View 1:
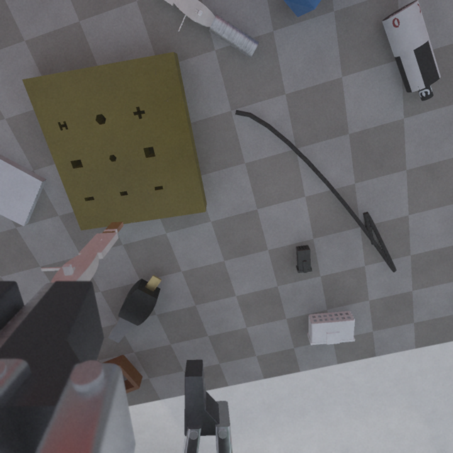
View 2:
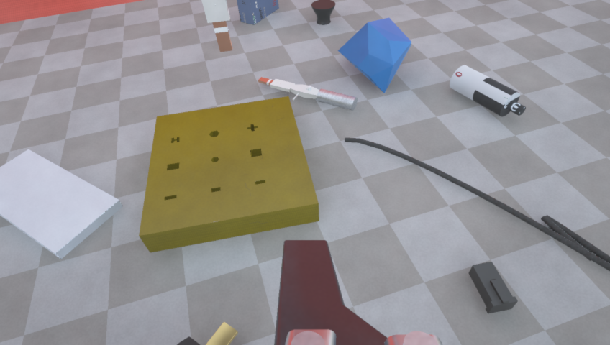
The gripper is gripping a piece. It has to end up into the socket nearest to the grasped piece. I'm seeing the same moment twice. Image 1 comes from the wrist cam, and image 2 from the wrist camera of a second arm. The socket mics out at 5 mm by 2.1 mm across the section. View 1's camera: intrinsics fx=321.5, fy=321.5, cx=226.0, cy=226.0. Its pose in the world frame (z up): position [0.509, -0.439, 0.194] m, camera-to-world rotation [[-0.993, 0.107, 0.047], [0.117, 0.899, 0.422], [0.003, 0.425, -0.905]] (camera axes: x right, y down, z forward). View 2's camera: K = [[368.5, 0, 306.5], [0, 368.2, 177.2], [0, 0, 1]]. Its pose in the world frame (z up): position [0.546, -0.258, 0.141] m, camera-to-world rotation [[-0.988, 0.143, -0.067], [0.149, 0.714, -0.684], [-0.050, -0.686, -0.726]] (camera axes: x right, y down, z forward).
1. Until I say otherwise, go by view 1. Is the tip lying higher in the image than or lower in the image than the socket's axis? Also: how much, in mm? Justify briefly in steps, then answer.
Tip at (117, 223), socket at (158, 188)
Gap along the axis ≈ 65.6 mm
Pushed straight in, it lands at (151, 177)
Its miss has a component of 10.8 px up in the image
Scale that way ≈ 1.63 px/mm
Offset = 10.8 / 1.63 = 6.6 mm
Final answer: 6.6 mm higher
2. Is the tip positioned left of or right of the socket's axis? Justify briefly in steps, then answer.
Tip at (117, 223), socket at (158, 188)
Gap along the axis ≈ 65.6 mm
Pushed straight in, it lands at (151, 177)
Its miss has a component of 6.1 px left
Scale that way ≈ 1.68 px/mm
Offset = 6.1 / 1.68 = 3.6 mm
Final answer: Left
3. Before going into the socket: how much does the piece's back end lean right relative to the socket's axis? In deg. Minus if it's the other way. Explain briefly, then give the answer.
Tip at (117, 223)
30 mm back along its center line: (86, 261)
If it were straight, that would be at (89, 262)
The difference has a component of 2.7 px left
At about 3.12 px/mm, that's 2.7 / 3.12 = 0.9 mm
Its back end leans asin(0.9 / 30) = 2° that way, so its tip points right
Final answer: -2
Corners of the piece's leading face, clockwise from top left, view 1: (111, 222), (122, 221), (123, 225), (112, 226)
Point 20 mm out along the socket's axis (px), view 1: (151, 199)
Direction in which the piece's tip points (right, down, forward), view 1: [0.03, -0.41, 0.91]
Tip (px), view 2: (226, 50)
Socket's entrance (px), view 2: (260, 181)
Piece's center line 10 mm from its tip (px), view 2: (219, 23)
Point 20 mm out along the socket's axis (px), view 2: (253, 151)
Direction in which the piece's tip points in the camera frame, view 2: [0.08, 0.70, 0.71]
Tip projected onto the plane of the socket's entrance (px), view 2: (253, 172)
